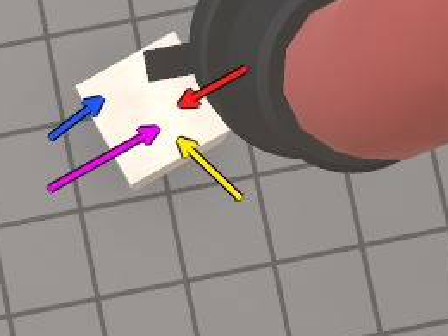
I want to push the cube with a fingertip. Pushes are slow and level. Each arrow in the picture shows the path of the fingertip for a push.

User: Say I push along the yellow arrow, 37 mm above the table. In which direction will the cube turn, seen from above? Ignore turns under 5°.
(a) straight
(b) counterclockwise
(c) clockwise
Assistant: a
